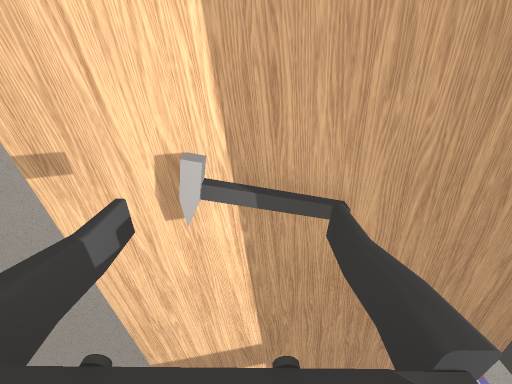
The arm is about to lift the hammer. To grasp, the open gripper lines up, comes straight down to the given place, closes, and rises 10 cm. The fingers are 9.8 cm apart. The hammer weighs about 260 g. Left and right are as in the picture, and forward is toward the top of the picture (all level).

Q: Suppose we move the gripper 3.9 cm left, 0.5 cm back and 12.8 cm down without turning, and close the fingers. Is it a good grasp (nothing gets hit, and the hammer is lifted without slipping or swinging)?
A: No.

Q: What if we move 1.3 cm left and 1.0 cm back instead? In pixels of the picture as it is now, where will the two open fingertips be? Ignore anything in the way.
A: [110, 231] and [300, 235]

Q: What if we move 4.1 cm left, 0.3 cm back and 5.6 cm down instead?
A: [112, 175] and [249, 179]
